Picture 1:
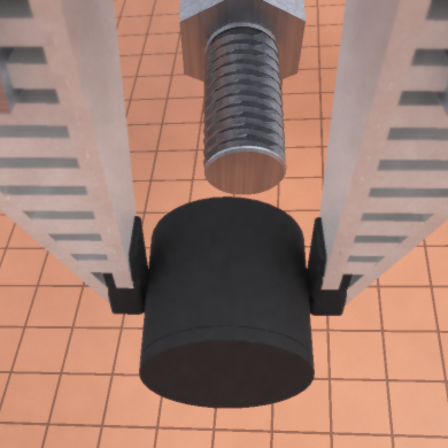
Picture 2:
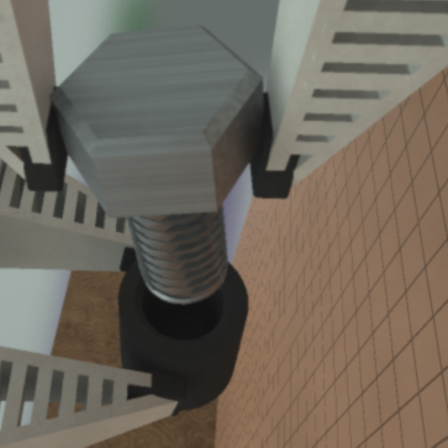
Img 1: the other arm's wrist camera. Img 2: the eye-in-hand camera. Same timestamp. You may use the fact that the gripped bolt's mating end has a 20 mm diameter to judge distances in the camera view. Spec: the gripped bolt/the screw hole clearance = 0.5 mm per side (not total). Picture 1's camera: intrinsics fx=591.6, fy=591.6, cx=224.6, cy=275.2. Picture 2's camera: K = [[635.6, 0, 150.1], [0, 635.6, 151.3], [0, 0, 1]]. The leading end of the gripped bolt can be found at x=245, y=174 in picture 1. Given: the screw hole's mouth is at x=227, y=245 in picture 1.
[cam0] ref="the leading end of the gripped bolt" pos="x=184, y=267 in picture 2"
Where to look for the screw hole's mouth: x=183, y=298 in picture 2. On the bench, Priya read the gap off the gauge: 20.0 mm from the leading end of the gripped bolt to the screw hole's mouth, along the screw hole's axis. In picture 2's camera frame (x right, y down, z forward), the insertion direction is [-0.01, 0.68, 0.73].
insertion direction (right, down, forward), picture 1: [-0.01, 0.84, -0.53]
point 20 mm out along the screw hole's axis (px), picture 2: x=187, y=253
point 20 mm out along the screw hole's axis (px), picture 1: x=228, y=176
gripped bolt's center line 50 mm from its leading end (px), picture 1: x=240, y=17
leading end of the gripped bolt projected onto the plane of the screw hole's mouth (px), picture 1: x=246, y=244
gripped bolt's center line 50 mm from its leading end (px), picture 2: x=156, y=101
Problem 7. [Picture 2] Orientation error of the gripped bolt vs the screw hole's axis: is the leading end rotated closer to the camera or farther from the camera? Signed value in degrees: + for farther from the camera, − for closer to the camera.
0
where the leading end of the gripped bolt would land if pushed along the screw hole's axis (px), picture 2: x=180, y=312
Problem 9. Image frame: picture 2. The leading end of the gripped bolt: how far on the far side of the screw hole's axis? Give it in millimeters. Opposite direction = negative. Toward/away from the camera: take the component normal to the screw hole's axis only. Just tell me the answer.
-4
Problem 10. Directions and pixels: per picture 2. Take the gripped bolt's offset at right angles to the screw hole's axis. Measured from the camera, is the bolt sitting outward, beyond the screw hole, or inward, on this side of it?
Inward
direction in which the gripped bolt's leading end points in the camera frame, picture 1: [0.01, 0.91, -0.41]
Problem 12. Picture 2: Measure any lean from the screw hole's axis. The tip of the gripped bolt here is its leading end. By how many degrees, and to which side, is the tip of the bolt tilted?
8° to the right
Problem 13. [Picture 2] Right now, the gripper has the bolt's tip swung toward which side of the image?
Right
